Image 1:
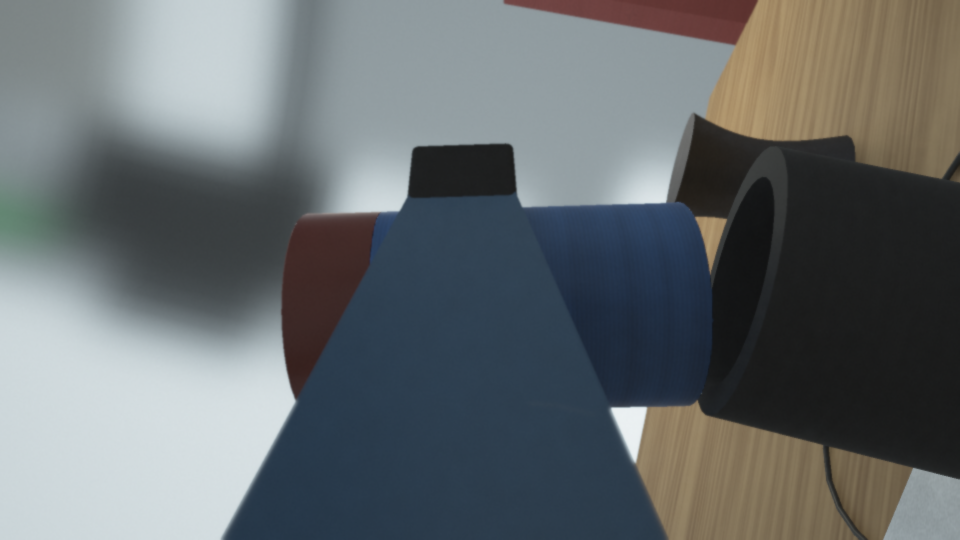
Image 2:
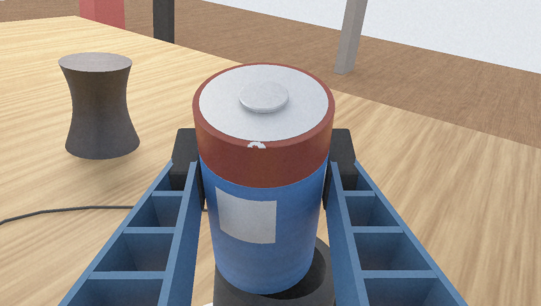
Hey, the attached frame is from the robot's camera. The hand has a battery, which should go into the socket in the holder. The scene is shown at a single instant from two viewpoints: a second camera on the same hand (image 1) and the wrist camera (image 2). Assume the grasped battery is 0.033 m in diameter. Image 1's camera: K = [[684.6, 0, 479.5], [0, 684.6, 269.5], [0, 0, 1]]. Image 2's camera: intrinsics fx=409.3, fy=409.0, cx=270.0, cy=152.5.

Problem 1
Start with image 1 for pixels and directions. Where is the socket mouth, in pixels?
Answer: [734, 281]
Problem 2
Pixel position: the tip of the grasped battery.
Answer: [681, 303]
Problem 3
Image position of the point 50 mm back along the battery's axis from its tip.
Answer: [376, 312]
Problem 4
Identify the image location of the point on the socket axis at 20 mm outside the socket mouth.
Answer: [609, 253]
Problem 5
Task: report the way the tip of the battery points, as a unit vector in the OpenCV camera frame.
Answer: [1.00, -0.03, -0.01]
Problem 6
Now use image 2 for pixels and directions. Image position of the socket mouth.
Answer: [278, 261]
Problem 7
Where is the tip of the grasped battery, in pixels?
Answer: [263, 248]
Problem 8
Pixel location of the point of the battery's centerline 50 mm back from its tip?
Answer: [263, 134]
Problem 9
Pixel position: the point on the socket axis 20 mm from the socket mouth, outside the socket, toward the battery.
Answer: [285, 214]
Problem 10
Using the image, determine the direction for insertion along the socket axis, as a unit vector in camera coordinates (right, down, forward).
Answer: [-0.11, 0.88, 0.46]
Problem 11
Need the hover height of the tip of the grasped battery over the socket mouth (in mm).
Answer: 6.8 mm
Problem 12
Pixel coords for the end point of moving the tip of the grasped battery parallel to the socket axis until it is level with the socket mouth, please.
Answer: [261, 263]
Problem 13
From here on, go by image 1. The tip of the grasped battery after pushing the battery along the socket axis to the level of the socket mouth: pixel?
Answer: [723, 313]
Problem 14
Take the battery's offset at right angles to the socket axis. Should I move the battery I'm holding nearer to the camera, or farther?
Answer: I should move it nearer.
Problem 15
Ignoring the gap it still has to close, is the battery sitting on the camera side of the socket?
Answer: No
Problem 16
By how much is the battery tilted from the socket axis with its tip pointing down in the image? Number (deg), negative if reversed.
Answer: -15
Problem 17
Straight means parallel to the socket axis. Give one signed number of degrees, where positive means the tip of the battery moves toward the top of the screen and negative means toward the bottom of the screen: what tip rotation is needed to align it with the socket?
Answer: -15
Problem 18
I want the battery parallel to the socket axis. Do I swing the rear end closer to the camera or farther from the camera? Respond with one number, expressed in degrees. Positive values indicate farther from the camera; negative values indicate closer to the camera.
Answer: 8
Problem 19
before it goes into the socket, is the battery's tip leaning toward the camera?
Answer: no
